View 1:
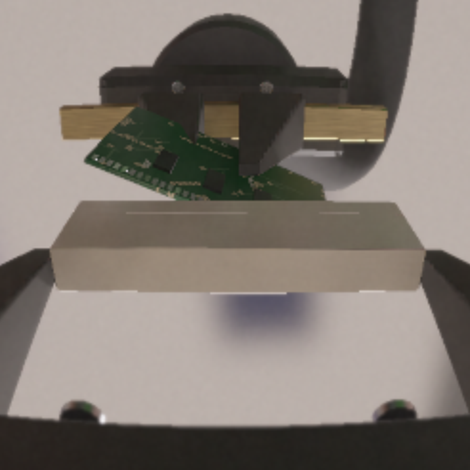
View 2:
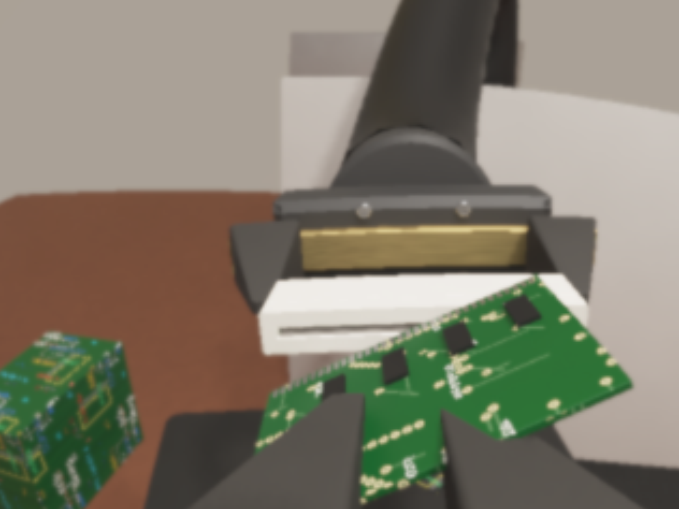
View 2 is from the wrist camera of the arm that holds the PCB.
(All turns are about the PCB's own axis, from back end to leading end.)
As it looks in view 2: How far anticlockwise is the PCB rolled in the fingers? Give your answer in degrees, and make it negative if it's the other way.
+23
